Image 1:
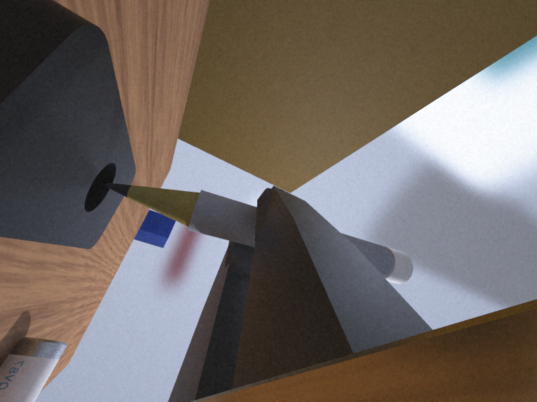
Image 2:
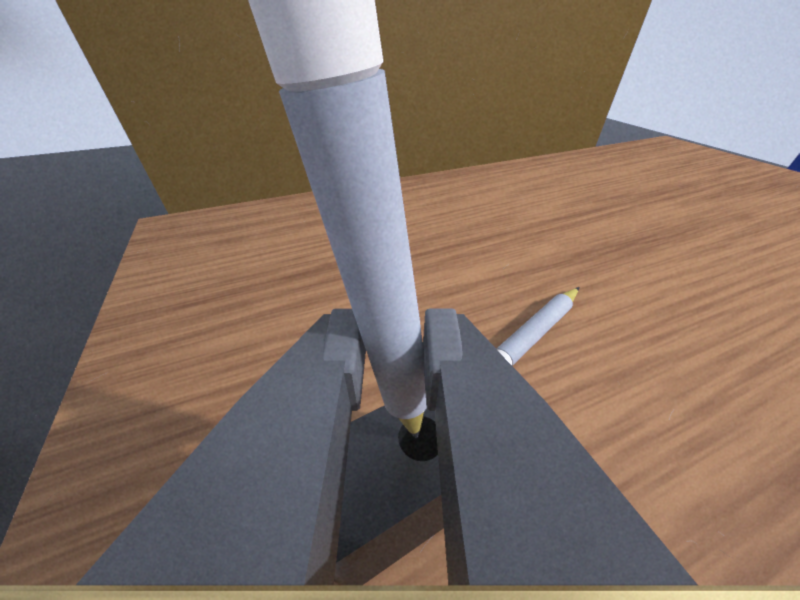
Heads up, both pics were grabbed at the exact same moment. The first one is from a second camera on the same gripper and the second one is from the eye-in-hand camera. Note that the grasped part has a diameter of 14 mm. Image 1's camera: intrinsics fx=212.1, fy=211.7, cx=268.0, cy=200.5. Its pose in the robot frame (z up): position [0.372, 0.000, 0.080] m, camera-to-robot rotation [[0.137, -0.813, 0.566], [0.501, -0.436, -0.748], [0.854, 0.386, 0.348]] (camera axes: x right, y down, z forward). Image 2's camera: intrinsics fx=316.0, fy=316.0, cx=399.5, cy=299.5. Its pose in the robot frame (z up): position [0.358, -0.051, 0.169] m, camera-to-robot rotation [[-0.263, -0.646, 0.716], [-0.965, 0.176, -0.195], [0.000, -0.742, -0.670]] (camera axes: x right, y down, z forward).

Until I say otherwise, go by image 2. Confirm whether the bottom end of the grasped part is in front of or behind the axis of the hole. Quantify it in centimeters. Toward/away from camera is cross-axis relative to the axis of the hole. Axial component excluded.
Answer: 0.0 cm
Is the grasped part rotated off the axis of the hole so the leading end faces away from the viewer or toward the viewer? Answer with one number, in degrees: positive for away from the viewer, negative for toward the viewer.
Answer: 1
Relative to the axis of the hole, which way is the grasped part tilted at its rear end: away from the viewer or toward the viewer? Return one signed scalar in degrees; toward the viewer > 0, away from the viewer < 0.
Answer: 1
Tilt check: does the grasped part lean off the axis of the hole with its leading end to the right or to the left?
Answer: Right
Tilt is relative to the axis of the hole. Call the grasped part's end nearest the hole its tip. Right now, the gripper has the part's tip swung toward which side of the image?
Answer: Right
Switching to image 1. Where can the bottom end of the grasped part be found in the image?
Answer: [106, 184]
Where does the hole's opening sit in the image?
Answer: [101, 187]
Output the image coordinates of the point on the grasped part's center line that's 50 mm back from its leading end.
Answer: [261, 228]
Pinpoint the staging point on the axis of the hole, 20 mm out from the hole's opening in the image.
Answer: [168, 211]
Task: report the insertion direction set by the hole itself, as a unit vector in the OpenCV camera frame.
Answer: [-0.85, -0.39, -0.35]
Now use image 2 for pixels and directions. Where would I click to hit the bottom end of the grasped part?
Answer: [415, 436]
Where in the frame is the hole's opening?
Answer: [421, 437]
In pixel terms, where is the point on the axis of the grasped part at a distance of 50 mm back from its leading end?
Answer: [394, 345]
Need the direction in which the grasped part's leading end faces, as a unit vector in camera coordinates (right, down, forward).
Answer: [0.14, 0.73, 0.67]
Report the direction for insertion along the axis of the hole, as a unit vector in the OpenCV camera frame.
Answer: [0.00, 0.74, 0.67]
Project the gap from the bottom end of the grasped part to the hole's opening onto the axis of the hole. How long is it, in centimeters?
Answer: 0.1 cm
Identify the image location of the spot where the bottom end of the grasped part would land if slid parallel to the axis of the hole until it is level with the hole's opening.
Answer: [415, 437]
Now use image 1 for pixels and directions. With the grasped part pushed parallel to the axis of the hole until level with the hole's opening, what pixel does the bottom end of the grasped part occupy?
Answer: [101, 183]
